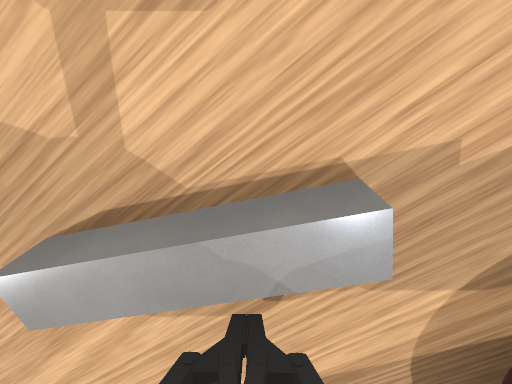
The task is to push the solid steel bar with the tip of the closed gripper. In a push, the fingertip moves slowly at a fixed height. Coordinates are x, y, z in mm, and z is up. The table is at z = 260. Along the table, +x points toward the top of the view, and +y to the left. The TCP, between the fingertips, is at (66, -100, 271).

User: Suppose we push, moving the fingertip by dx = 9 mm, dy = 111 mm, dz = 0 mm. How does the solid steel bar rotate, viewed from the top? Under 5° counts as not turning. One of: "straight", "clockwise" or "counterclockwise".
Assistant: straight

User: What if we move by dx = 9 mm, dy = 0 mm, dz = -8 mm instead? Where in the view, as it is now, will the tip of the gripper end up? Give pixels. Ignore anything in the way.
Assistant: (248, 294)
